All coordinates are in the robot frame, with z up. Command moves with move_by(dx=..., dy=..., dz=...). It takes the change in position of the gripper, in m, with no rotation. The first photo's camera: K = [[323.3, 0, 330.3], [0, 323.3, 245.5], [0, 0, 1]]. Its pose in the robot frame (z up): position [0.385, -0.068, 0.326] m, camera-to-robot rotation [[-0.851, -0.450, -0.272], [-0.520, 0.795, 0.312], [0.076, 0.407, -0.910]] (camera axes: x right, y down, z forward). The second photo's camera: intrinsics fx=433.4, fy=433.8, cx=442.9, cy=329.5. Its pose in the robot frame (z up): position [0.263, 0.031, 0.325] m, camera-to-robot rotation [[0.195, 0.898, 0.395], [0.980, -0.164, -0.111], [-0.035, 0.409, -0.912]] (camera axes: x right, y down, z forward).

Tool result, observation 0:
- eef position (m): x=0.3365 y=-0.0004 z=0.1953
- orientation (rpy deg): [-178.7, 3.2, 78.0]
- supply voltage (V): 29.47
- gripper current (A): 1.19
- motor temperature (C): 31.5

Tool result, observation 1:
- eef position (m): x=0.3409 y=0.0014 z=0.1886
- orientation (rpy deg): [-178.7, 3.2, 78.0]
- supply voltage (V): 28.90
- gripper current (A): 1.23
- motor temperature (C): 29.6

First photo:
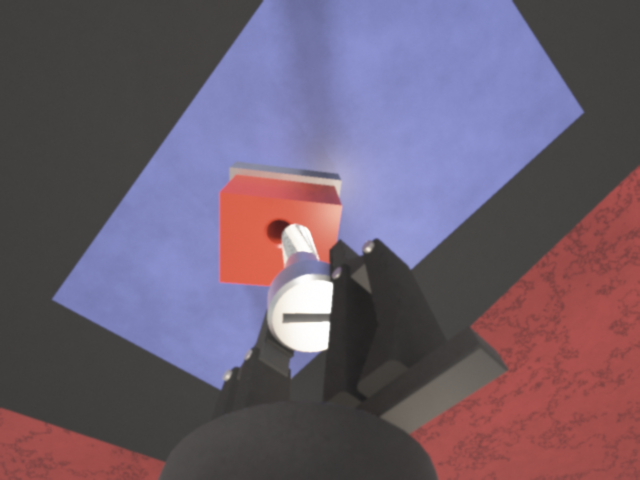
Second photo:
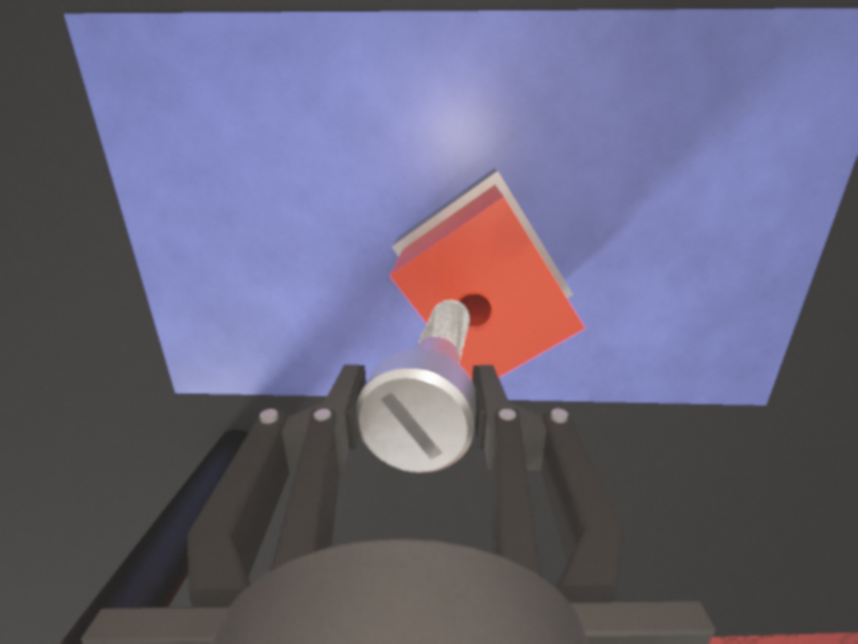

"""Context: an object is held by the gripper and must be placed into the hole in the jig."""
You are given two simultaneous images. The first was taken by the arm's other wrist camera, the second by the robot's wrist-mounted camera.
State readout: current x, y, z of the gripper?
x=0.3409 y=0.0014 z=0.1886
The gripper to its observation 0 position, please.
move_by(dx=-0.0044, dy=-0.0018, dz=0.0067)
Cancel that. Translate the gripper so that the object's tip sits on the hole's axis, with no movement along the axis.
move_by(dx=0.0082, dy=0.0116, dz=0.0000)
